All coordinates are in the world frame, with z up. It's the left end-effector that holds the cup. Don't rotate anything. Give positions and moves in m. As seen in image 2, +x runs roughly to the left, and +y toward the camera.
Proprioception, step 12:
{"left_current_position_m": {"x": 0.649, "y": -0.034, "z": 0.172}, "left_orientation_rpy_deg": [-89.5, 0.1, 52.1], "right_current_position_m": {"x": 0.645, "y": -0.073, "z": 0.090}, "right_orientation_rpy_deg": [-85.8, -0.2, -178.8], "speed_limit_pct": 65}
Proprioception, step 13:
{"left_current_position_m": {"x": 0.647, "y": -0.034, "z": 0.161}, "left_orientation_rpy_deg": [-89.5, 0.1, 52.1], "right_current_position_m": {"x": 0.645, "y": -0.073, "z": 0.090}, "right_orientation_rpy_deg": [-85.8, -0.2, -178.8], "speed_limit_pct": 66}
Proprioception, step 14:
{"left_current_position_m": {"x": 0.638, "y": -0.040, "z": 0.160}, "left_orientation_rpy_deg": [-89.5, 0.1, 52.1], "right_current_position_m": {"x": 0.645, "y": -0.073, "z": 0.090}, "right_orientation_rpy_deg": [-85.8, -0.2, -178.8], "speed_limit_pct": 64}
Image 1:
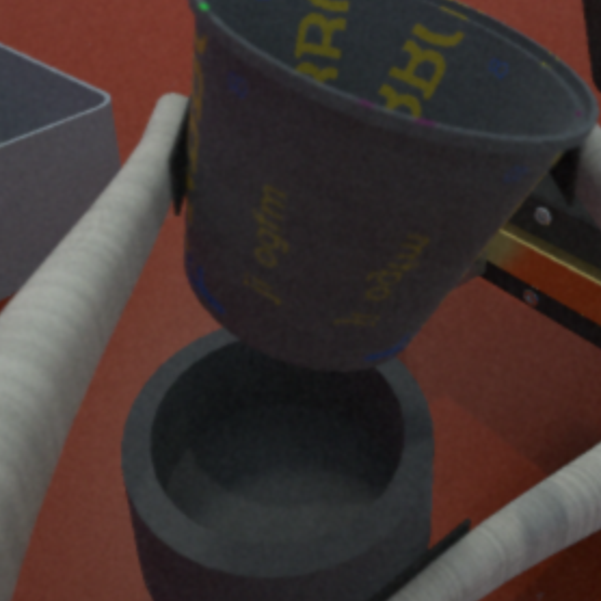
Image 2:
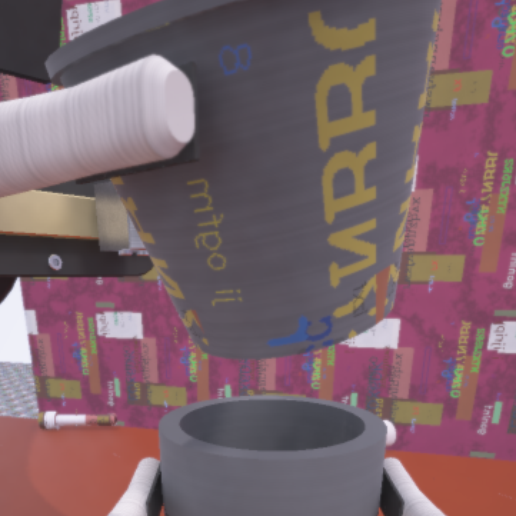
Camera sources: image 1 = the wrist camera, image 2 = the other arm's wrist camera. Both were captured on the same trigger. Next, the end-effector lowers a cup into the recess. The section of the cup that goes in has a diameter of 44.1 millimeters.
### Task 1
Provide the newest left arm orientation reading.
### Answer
[-89.5, 0.1, 52.1]
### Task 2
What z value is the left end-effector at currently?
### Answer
0.160 m
